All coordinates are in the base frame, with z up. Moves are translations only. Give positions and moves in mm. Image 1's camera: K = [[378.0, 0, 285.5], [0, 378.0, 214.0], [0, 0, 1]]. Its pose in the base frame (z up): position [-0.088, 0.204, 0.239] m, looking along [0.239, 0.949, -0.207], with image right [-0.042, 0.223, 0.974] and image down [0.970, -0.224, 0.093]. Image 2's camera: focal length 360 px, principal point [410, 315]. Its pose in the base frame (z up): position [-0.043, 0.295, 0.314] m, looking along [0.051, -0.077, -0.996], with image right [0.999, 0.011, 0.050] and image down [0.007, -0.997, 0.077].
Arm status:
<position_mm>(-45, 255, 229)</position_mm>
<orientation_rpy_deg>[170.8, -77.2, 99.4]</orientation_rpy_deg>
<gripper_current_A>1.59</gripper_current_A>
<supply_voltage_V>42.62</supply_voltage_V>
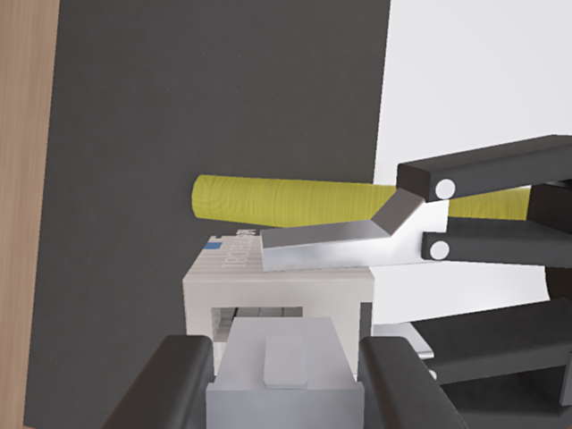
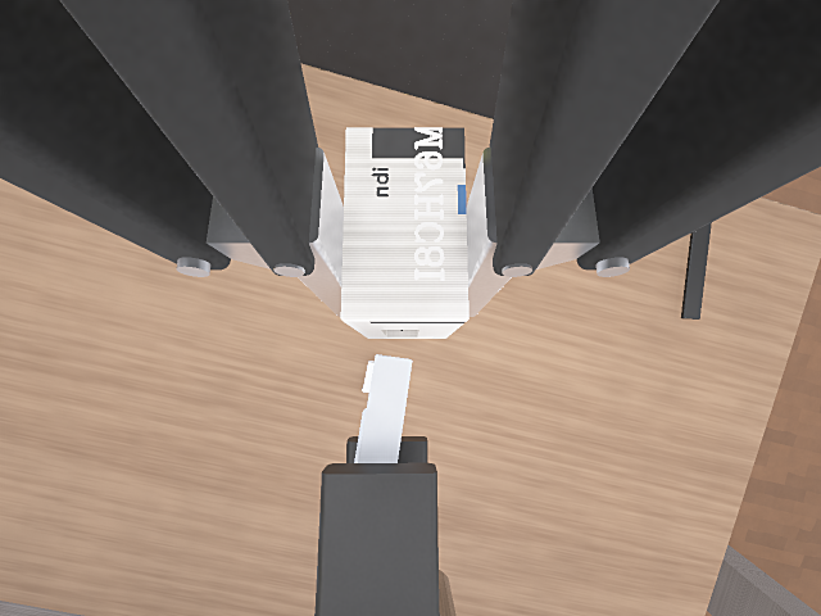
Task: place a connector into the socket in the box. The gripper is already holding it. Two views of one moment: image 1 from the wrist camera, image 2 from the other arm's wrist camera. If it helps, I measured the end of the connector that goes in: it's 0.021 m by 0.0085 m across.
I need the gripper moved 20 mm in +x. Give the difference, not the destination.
(20, 0, 0)
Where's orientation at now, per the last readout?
[170.8, -77.2, 99.4]
